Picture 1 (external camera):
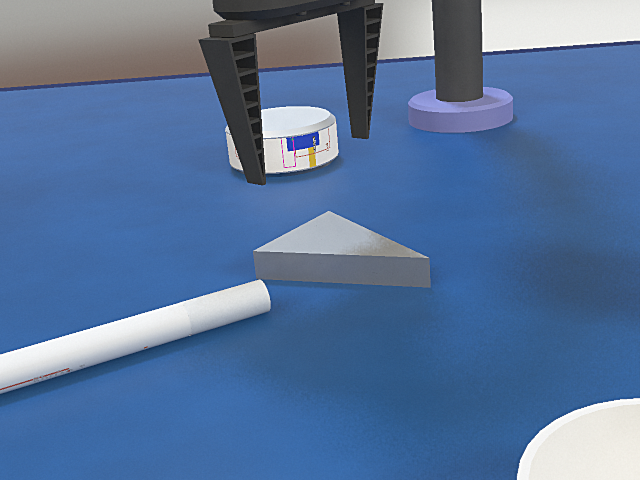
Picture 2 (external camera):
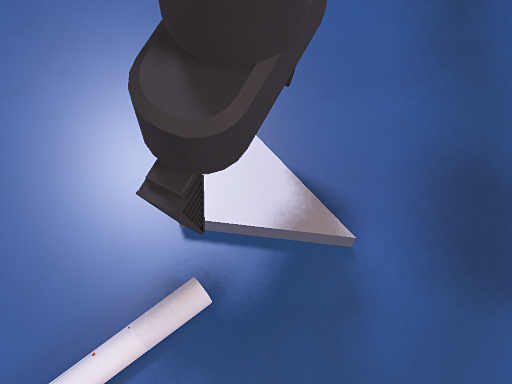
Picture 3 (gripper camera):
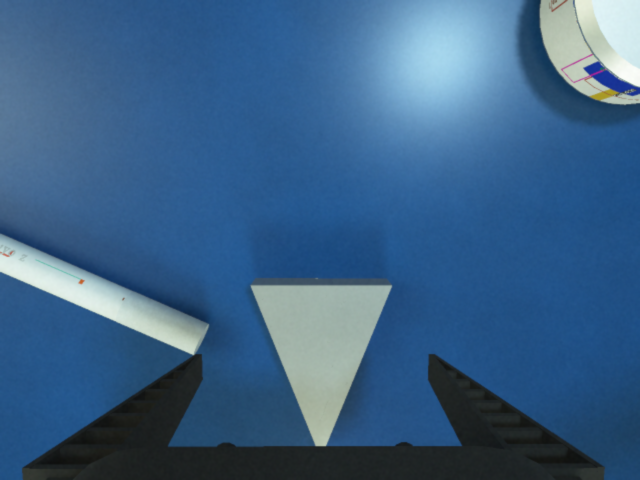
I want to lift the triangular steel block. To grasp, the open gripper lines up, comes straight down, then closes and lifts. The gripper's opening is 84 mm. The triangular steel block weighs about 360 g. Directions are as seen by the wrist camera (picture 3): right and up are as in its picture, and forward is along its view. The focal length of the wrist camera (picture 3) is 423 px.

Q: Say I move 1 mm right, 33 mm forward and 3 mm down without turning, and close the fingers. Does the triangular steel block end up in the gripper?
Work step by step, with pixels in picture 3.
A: Open fingertips: (225, 352) and (412, 352)
Their height above the table: 28 mm
Way in: clear.
Between the pads: nothing. They close 11 mm short of it.
Answer: No

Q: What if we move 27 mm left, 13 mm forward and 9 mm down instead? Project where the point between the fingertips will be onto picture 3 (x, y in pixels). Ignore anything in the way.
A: (249, 379)

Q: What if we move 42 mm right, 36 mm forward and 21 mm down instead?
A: (408, 389)

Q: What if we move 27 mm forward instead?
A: (316, 348)

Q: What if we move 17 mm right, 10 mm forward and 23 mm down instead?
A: (359, 417)
